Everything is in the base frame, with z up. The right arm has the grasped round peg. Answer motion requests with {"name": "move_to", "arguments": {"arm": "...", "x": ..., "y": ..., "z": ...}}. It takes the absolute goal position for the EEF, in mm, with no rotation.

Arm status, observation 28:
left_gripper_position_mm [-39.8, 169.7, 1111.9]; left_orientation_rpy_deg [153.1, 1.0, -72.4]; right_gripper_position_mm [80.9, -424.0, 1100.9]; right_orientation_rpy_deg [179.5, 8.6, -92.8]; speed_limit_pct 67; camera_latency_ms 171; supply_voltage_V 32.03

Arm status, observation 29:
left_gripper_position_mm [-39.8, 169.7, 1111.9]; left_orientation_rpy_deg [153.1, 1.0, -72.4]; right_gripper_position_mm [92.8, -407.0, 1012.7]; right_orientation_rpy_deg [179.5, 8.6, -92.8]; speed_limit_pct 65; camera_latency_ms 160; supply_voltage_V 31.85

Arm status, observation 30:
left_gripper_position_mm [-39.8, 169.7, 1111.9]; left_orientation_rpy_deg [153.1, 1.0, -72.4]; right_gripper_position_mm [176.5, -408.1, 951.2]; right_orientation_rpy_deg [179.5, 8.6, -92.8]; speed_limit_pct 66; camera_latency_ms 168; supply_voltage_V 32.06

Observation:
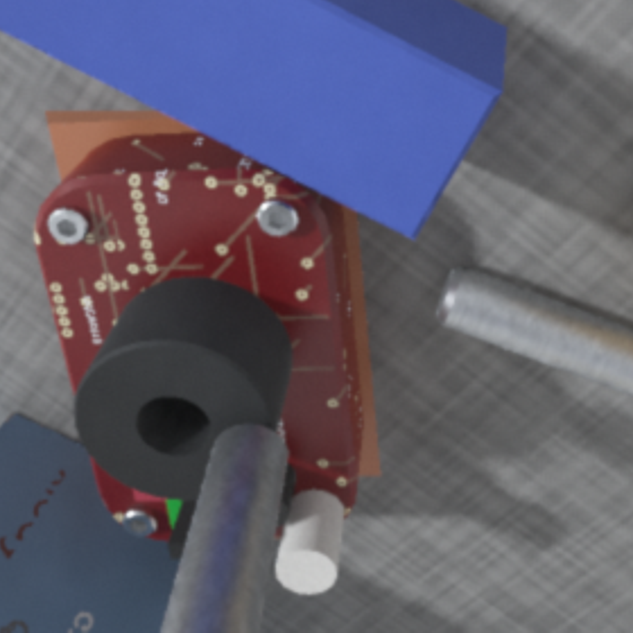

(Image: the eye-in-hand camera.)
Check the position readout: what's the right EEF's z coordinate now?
951.2 mm
